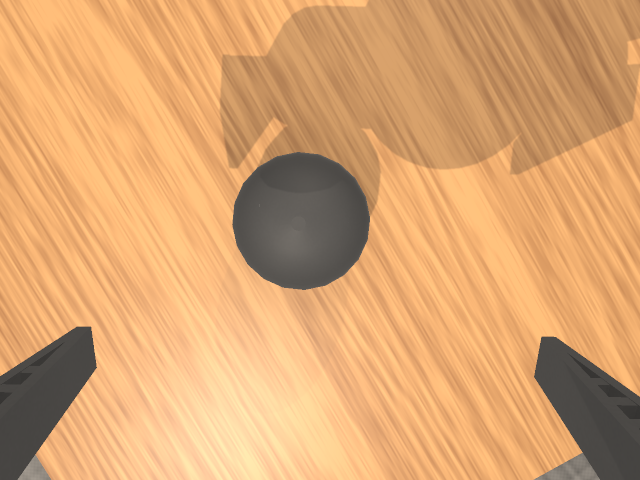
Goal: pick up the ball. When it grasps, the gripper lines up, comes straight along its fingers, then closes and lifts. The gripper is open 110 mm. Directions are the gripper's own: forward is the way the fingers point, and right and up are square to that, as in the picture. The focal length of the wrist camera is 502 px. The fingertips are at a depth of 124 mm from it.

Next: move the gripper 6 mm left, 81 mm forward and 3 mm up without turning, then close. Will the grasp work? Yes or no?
Yes

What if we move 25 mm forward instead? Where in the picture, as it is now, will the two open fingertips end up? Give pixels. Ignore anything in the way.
(130, 303) and (503, 311)

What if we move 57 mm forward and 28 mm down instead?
(169, 332) and (463, 339)

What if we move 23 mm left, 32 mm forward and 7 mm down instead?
(68, 311) and (419, 319)
